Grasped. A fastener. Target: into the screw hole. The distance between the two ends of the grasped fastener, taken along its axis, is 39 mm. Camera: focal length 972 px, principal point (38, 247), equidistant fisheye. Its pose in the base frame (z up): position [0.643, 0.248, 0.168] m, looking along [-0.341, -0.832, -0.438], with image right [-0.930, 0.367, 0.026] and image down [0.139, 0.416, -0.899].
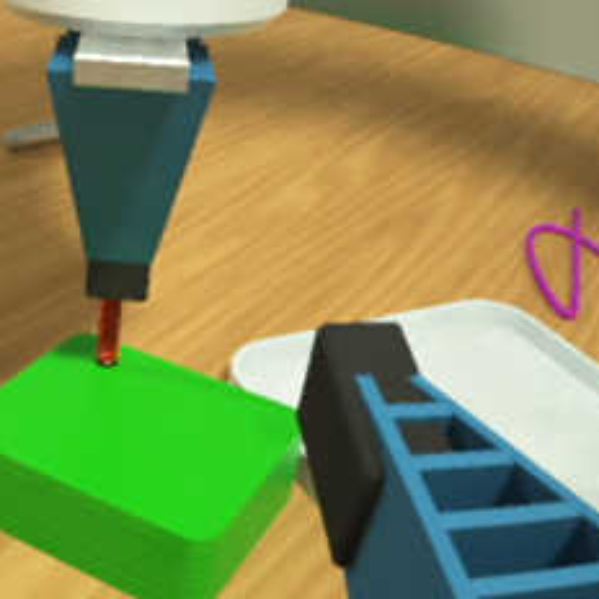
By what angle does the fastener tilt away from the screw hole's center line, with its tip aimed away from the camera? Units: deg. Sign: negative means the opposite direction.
0
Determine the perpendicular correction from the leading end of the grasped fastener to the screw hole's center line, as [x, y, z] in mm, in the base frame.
[0.1, 0.1, 0.0]
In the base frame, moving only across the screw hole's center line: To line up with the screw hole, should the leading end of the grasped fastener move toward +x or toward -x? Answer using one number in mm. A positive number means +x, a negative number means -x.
0
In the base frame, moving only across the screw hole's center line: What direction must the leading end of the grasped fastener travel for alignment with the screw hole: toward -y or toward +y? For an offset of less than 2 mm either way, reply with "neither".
neither
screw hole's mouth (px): (106, 361)
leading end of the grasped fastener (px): (106, 357)
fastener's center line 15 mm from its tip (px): (110, 309)
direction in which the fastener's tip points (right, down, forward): [-0.03, 0.90, 0.44]
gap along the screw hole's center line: 1 mm
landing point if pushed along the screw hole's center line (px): (106, 361)
